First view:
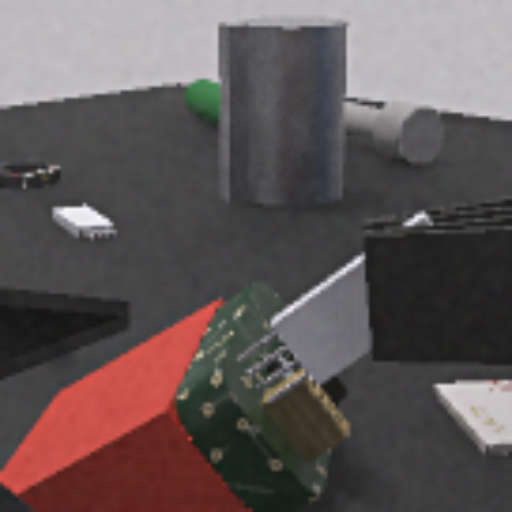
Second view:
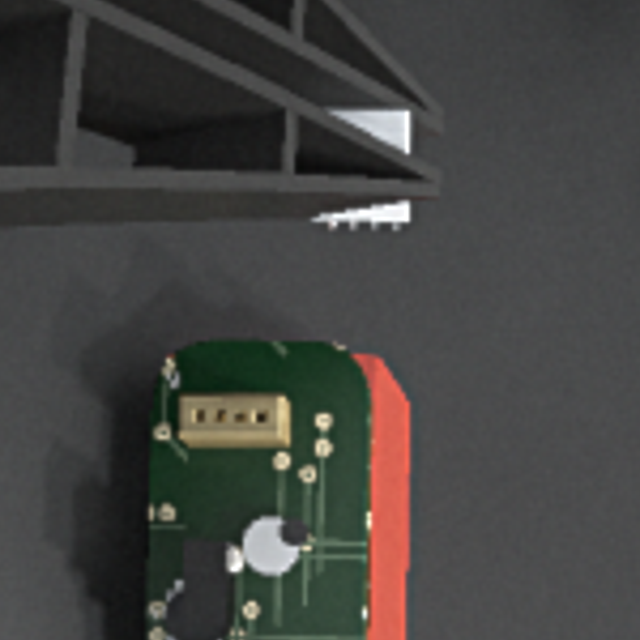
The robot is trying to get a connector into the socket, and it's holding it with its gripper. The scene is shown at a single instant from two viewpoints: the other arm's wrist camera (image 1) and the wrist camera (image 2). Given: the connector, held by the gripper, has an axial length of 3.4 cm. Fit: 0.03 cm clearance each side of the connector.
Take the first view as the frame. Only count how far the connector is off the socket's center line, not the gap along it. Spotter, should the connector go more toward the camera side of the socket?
No
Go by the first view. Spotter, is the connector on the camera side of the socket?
Yes
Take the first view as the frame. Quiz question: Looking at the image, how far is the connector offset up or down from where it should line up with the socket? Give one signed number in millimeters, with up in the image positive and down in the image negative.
+8.9 mm
